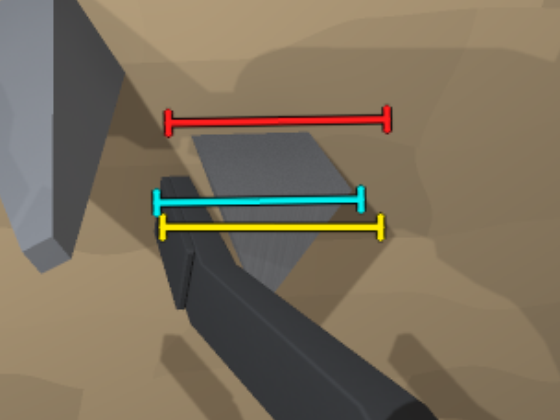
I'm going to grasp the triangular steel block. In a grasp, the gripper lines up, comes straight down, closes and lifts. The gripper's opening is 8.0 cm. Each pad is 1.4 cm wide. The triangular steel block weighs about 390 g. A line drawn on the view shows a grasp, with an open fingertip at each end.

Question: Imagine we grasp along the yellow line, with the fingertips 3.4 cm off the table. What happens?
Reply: It's held firmly, and lifts cleanly.
